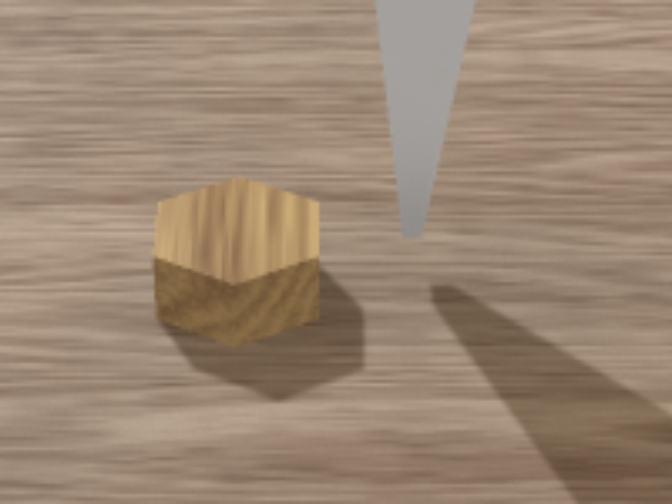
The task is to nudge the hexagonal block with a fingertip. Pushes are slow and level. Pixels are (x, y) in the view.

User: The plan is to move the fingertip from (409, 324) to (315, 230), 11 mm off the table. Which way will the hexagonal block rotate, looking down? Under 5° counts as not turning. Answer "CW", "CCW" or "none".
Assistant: CCW
